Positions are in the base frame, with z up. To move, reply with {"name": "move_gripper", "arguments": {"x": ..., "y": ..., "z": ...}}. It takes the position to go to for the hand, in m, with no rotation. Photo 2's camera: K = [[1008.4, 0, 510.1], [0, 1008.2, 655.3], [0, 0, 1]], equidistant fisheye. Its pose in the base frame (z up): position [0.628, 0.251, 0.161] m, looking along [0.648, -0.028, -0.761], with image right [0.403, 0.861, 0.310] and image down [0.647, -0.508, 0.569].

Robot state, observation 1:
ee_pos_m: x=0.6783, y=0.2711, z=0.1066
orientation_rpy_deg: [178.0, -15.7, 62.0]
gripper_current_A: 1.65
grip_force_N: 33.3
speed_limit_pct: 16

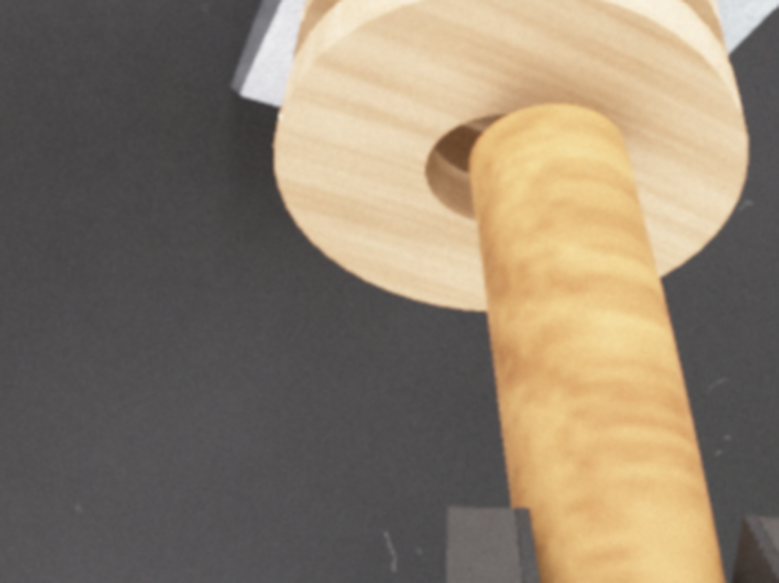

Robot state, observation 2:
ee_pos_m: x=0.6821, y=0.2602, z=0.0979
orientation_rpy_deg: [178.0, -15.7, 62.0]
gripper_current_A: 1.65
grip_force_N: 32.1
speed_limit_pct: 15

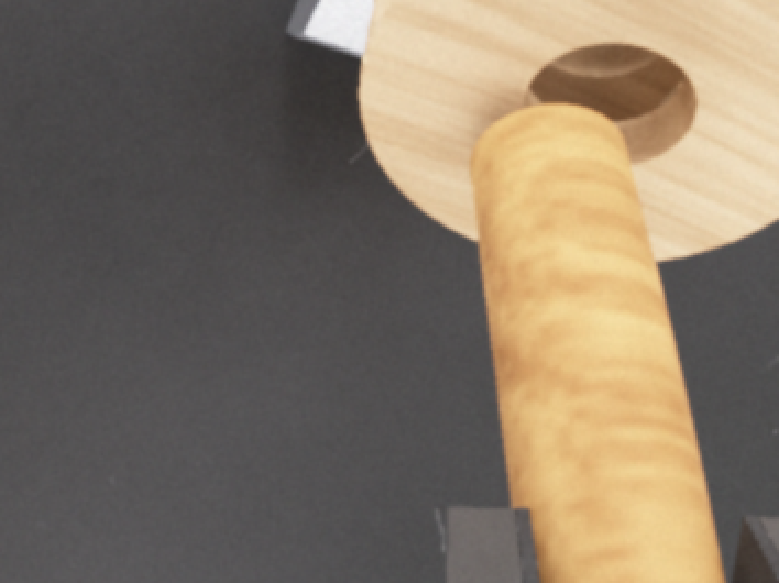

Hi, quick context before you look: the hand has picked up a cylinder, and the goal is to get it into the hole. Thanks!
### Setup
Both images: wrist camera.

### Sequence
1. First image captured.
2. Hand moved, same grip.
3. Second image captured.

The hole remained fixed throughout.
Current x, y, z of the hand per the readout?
x=0.6821, y=0.2602, z=0.0979

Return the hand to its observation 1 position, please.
{"name": "move_gripper", "arguments": {"x": 0.6783, "y": 0.2711, "z": 0.1066}}

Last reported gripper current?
1.65 A
